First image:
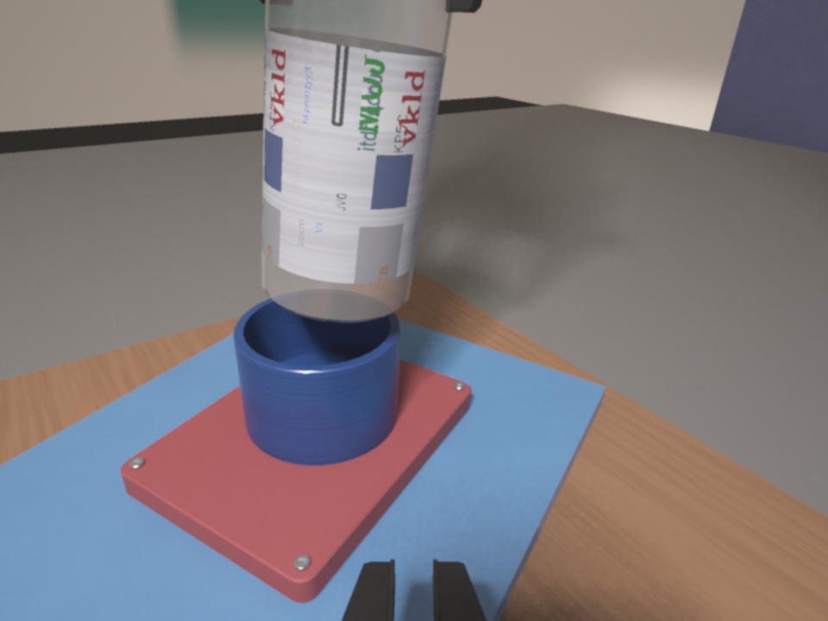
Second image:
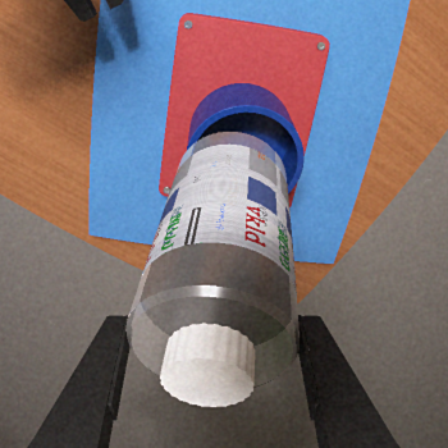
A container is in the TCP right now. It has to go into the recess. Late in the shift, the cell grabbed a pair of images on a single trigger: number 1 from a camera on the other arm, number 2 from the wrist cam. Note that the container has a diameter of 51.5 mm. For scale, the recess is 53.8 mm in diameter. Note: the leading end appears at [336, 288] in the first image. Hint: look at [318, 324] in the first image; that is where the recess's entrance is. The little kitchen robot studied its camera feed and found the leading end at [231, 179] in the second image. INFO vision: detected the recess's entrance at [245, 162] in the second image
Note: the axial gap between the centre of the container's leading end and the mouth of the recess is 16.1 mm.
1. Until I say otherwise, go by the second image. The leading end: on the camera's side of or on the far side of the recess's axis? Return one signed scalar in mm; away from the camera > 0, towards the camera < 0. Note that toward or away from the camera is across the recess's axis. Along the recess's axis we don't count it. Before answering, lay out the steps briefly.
The second image: leading end at [231, 179], recess at [245, 162]
The first image: leading end at [336, 288], recess at [318, 324]
Let g be the gap along the axis, d the offset away from the second image's camera, and s the offset to the right in the second image
s ≈ -7.6 mm
In the second image it looks 7.0 mm out along the axis: 0.44 g + 0.9 d + 0.03 s = 7.0
In the first image it looks 12.4 mm out along the axis: 0.87 g + 0.45 d + 0.21 s = 12.4
Solving: g = 16.0 mm, d = 0.2 mm
Answer: 0.2
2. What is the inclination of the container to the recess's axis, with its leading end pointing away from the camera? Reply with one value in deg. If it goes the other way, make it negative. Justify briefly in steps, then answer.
If it were straight, the container would be seen about 28° from end-on
It's seen about 31° from end-on
Its tail end leans 31 - 28 = 3° away from the camera, so its leading end points towards the camera
Answer: -3
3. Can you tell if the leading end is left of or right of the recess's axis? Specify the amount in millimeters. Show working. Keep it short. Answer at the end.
Leading end at [231, 179], recess at [245, 162]
Gap along the axis ≈ 16.1 mm
Pushed straight in, it lands at [230, 164]
Its miss has a component of 15.0 px left
Scale that way ≈ 1.98 px/mm
Offset = 15.0 / 1.98 = 7.6 mm
Answer: left, 7.6 mm
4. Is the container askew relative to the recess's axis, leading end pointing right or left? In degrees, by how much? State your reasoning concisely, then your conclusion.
Leading end at [231, 179]
50 mm back along its center line: [223, 246]
If it were straight, that would be at [236, 242]
The difference has a component of 13.2 px left
At about 2.67 px/mm, that's 13.2 / 2.67 = 4.9 mm
Its tail end leans asin(4.9 / 50) = 6° that way, so its leading end points right
Answer: right, 6°
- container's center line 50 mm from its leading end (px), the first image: [348, 145]
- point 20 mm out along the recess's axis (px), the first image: [315, 275]
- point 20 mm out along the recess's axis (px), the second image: [248, 181]
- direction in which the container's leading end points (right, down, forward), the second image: [0.09, -0.42, 0.90]
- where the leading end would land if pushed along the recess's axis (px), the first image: [338, 327]
